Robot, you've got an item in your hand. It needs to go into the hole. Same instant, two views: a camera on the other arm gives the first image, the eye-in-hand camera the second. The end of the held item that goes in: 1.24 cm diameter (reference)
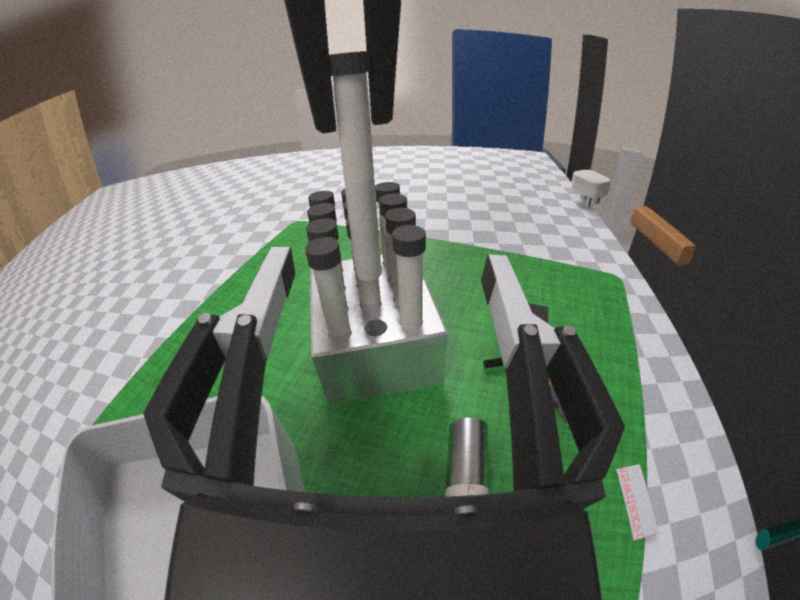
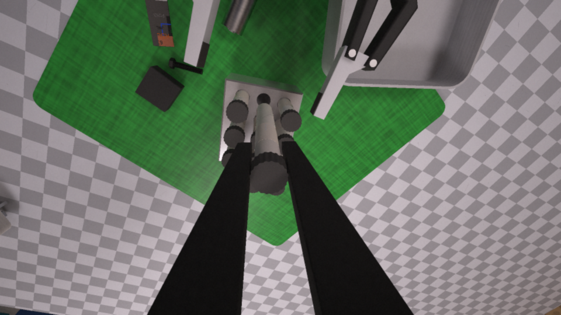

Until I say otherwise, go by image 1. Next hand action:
It's lined up and straight, so slide it straight in.

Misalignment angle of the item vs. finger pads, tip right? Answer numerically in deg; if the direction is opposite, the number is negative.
0
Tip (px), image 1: [369, 274]
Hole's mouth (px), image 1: [375, 327]
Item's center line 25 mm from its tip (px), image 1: [364, 228]
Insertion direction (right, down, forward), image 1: [0.04, 0.76, 0.65]
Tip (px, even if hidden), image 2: [264, 110]
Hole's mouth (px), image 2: [263, 100]
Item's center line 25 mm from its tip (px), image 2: [265, 120]
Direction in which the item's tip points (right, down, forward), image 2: [-0.08, -0.46, 0.89]
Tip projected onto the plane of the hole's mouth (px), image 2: [263, 100]
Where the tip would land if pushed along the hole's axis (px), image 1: [375, 327]
